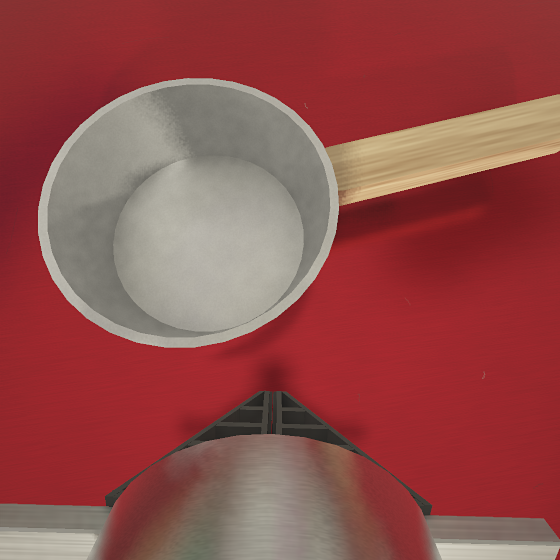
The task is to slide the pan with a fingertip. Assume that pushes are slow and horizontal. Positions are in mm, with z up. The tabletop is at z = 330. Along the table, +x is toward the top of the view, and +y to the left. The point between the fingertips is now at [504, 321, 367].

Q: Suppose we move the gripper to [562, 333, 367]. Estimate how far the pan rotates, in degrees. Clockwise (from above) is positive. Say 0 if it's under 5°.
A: 0

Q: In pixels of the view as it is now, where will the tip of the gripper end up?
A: [243, 248]

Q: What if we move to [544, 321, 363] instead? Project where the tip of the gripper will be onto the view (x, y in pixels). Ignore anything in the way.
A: [273, 295]

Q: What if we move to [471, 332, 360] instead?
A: [240, 499]

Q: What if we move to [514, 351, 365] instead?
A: [193, 372]

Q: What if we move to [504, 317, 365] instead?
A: [284, 400]
